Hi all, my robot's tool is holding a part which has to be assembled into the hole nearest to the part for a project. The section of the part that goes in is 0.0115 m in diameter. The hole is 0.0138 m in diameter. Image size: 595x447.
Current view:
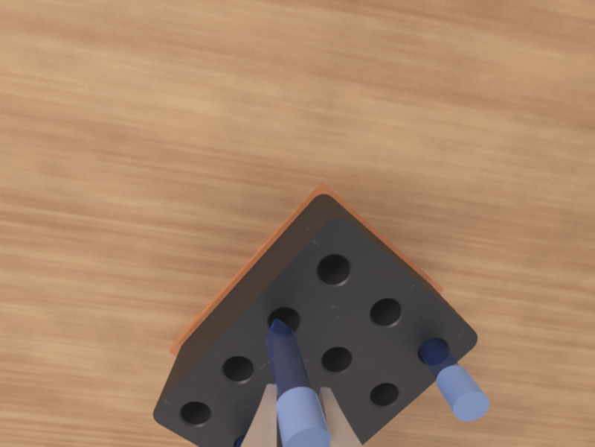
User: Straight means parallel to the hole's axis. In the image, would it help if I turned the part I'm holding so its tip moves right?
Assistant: Yes
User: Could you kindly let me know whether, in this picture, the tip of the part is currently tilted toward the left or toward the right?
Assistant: The tip is tilted toward the left.
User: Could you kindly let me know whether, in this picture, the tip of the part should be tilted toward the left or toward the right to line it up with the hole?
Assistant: The tip should be tilted toward the right.
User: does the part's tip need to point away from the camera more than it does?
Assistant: yes
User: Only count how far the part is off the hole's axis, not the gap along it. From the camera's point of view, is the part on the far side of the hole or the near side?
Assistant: The near side
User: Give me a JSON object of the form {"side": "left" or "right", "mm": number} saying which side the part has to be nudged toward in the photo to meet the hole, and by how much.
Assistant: {"side": "right", "mm": 3.4}
